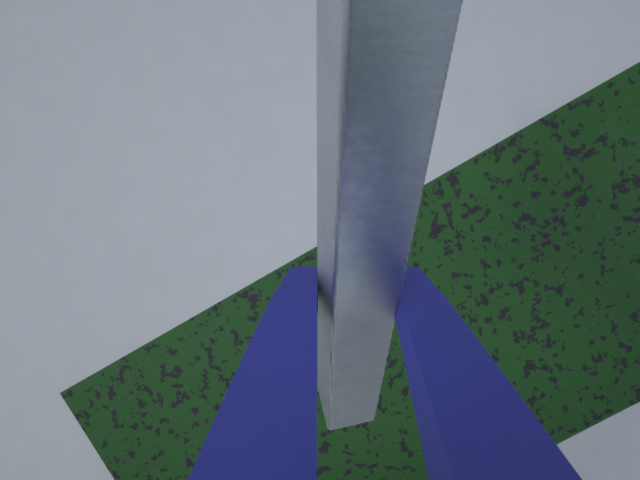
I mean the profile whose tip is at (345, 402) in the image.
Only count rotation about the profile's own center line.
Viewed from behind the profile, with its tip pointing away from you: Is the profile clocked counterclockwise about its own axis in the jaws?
Yes

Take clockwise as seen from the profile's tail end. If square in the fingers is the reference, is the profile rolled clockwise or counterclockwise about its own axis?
Counterclockwise

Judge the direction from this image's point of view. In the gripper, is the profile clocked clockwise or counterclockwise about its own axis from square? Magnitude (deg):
Counterclockwise, 13°

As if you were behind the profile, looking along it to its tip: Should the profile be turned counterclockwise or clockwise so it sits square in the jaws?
Clockwise
